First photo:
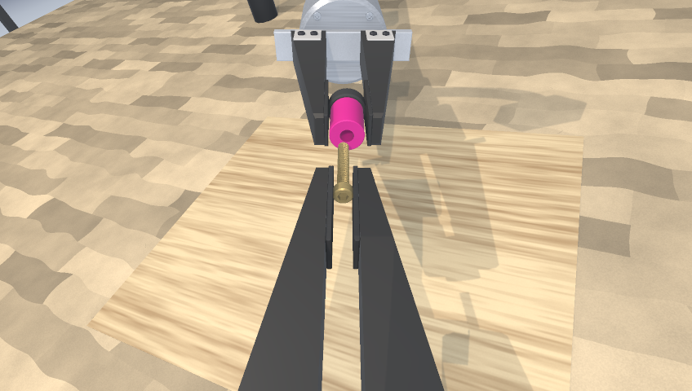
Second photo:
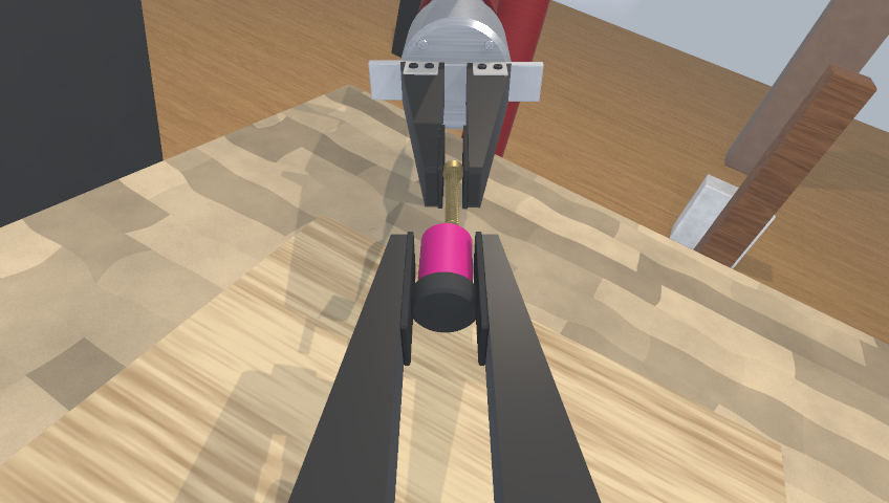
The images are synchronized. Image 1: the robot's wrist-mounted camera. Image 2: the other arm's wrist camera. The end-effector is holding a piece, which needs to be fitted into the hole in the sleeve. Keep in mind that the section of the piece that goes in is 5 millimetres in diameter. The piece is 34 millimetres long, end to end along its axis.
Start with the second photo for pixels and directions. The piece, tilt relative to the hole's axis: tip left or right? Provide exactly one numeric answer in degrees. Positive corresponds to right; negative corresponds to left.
0
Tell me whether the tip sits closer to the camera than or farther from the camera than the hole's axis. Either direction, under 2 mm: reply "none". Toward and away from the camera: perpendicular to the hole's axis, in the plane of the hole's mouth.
none
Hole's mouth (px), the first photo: (346,136)
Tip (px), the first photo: (343,146)
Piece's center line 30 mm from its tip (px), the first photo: (343,189)
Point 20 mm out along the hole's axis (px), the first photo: (347,161)
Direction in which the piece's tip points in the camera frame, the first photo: [0.00, -0.66, 0.75]
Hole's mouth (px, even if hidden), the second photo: (446,241)
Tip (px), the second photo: (451,226)
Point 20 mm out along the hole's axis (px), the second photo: (447,203)
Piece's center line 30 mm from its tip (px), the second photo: (453,174)
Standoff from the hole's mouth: 8 mm
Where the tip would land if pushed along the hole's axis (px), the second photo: (451,242)
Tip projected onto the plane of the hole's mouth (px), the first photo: (343,136)
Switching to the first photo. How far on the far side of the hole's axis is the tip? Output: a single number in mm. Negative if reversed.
0
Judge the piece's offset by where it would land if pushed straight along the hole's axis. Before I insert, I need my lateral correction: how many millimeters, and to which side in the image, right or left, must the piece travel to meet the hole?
2 mm, right
